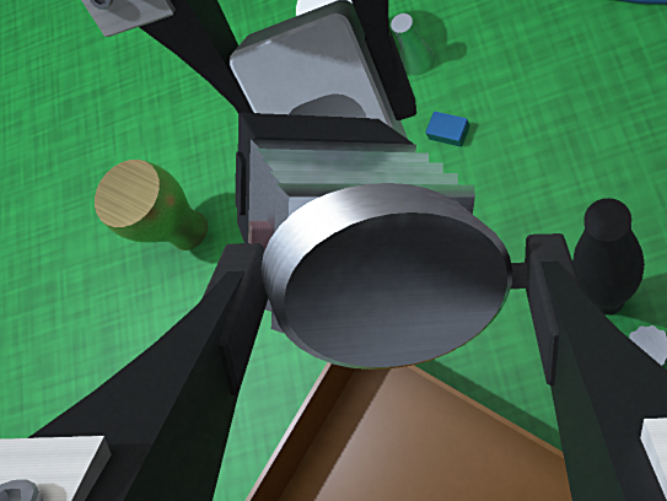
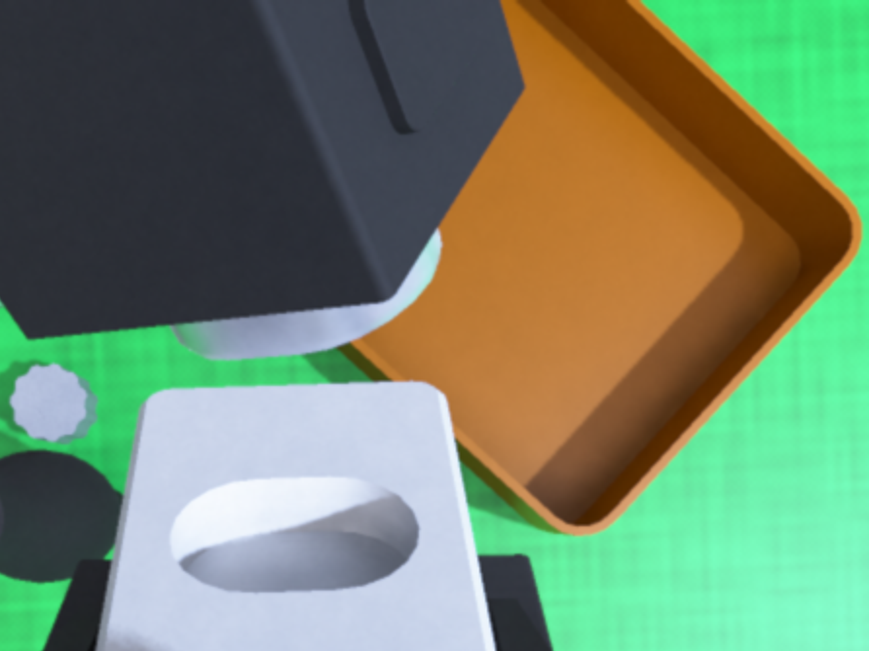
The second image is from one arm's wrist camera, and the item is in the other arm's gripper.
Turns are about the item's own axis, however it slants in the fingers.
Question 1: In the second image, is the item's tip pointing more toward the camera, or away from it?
away
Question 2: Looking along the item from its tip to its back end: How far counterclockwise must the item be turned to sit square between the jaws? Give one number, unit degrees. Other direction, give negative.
-9
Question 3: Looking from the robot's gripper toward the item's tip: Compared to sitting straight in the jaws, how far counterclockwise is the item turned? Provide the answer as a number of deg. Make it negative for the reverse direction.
-9
